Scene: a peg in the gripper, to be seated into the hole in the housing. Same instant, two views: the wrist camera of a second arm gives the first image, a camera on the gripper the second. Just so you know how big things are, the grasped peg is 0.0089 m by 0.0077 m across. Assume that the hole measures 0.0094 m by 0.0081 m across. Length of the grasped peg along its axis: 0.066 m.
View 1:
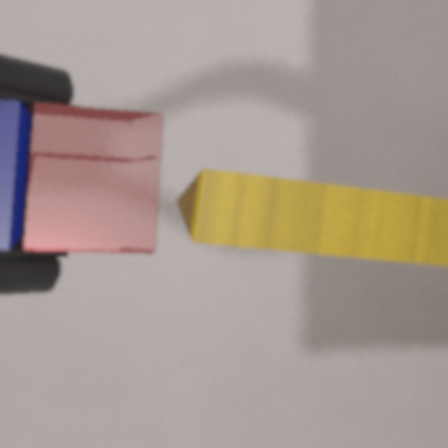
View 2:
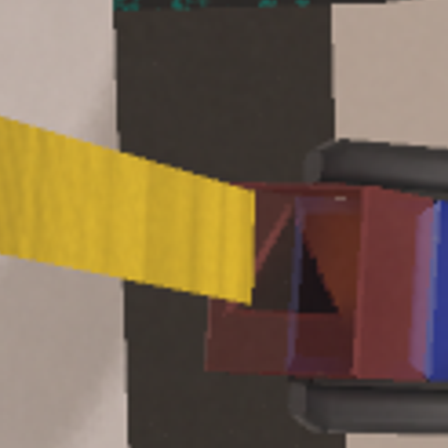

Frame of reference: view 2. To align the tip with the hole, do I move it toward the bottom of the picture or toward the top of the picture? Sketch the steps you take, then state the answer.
Tip at x=226, y=250, hole at x=284, y=278
Gap along the axis ≈ 6.3 mm
Pushed straight in, it lands at x=262, y=254
Its miss has a component of 21.3 px toward the top of the picture
Scale that way ≈ 12.23 px/mm
Offset = 21.3 / 12.23 = 1.7 mm
Answer: down

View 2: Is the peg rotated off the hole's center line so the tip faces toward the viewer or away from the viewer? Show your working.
If it were straight, the peg would be seen about 28° from end-on
It's seen about 29° from end-on
Its rear end leans 29 - 28 = 1° away from the viewer, so its tip points toward the viewer
Answer: toward

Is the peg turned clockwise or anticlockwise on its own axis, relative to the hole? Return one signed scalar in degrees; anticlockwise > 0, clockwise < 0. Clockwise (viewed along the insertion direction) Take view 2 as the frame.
-26

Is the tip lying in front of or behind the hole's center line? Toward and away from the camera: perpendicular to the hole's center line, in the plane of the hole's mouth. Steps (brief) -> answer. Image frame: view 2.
View 2: tip at x=226, y=250, hole at x=284, y=278
View 1: tip at x=188, y=203, hole at x=142, y=184
Let g be the gap along the axis, d the offset away from view 2's camera, and s the offset downward in view 2
s ≈ -1.7 mm
In view 2 it looks 4.8 mm out along the axis: 0.44 g + 0.9 d + 0.01 s = 4.8
In view 1 it looks 5.5 mm out along the axis: 0.96 g - 0.28 d - 0.03 s = 5.5
Solving: g = 6.3 mm, d = 2.3 mm
Answer: behind
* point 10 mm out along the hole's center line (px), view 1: x=223, y=189
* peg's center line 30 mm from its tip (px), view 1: x=400, y=226
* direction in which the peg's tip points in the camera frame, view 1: [-0.86, -0.15, -0.49]
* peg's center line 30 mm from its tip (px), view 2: x=13, y=198
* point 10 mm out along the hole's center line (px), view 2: x=228, y=272
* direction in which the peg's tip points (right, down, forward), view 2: [0.34, 0.23, 0.91]
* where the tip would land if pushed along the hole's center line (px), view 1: x=136, y=200
